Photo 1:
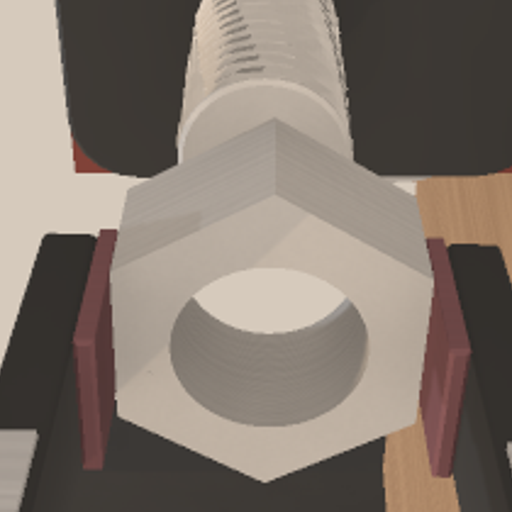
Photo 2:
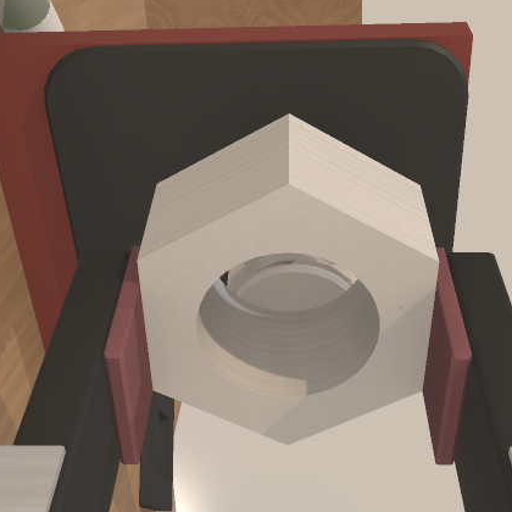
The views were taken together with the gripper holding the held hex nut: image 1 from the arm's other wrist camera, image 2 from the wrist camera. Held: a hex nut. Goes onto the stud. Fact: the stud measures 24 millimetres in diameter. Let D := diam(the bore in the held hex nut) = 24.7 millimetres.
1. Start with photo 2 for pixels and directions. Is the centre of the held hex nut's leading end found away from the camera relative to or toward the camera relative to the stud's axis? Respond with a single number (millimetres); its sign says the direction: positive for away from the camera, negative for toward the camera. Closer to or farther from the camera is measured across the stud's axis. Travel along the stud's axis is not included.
-15.5

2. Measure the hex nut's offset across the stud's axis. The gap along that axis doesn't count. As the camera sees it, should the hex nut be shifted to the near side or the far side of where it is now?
the far side

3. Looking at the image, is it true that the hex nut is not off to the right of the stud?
Yes

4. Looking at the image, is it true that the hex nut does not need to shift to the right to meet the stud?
No
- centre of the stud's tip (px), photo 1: (264, 161)
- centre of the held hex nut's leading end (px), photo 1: (269, 261)
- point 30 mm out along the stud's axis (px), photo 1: (263, 290)
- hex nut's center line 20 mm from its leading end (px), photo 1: (269, 349)
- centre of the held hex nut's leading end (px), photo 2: (288, 247)
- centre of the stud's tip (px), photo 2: (294, 326)
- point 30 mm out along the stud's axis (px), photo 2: (295, 461)
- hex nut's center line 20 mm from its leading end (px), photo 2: (288, 327)
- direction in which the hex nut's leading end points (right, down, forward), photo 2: [-0.01, -0.60, 0.80]
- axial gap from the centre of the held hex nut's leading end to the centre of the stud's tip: 0.2 mm
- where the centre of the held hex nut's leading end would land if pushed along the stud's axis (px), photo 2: (288, 247)
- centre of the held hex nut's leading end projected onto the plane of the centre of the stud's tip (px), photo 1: (269, 261)

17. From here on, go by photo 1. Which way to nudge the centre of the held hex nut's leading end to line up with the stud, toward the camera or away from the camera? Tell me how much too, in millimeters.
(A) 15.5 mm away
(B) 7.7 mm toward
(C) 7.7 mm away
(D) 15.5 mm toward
D

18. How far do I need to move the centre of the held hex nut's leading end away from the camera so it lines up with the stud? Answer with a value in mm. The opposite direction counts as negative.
-15.5

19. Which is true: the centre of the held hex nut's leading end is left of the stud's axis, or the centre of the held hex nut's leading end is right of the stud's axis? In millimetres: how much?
right, 0.7 mm

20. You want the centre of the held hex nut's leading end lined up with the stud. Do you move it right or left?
left
